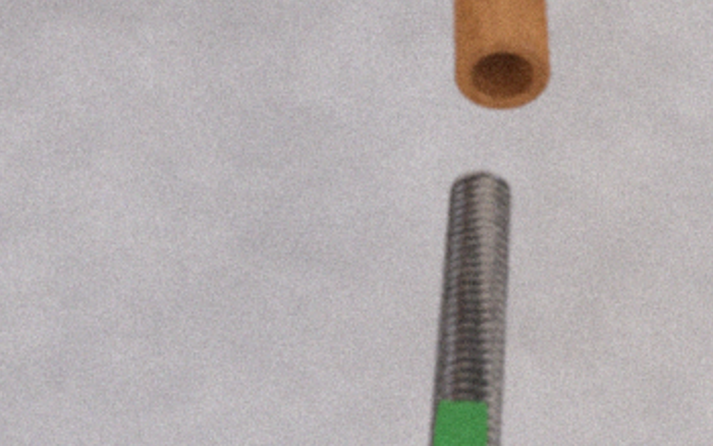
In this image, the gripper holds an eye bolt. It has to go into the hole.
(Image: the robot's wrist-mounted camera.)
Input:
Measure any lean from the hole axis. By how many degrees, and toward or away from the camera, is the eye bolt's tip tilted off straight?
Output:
4.0 degrees, away from the camera.

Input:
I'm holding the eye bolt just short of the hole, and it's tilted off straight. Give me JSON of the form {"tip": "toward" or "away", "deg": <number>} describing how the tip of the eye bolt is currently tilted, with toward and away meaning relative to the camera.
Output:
{"tip": "away", "deg": 4.0}

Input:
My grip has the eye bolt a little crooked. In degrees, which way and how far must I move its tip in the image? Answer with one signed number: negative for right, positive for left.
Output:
3.2°

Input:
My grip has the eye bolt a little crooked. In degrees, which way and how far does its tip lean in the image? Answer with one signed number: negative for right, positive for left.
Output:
-3.2°

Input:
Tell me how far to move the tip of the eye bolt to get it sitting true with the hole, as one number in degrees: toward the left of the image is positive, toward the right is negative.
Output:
3.2°

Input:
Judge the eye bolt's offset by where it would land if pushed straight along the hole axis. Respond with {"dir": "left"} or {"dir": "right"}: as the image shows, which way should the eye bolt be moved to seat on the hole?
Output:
{"dir": "right"}

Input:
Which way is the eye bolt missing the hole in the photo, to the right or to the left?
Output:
It's missing it to the left.

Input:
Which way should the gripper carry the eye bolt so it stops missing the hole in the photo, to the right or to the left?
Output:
It should carry it to the right.
